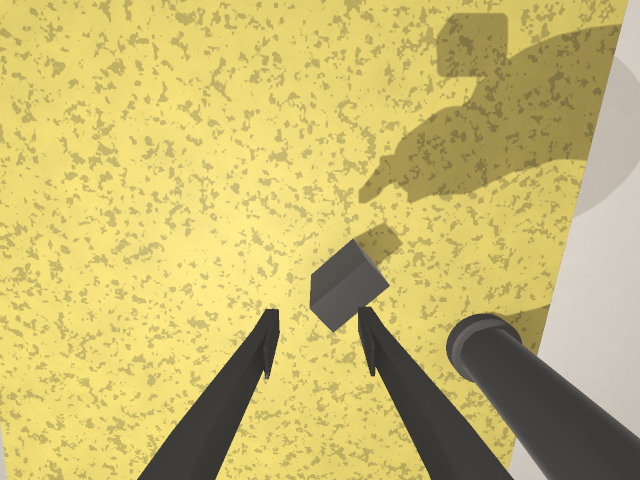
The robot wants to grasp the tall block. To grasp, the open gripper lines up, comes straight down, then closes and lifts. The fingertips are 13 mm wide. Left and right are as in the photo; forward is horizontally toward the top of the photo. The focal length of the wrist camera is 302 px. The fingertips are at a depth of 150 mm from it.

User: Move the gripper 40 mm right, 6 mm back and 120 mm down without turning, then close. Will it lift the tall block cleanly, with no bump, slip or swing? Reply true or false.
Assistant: false

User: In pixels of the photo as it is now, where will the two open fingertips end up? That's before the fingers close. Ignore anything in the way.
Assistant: (340, 265) and (383, 264)

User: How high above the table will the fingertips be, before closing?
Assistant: 102 mm

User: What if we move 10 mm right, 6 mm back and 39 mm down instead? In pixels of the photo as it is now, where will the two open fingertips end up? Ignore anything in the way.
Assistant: (302, 301) and (364, 300)

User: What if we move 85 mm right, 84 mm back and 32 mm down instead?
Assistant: (418, 418) and (477, 416)

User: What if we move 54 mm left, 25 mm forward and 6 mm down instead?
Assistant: (170, 268) and (248, 266)

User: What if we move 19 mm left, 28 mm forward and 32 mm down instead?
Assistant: (251, 252) and (318, 250)

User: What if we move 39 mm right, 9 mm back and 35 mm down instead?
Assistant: (349, 309) and (412, 307)

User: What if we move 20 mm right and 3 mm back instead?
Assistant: (320, 325) and (398, 323)

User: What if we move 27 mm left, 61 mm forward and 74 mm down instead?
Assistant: (251, 191) and (307, 189)

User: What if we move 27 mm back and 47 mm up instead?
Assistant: (266, 449) and (374, 446)
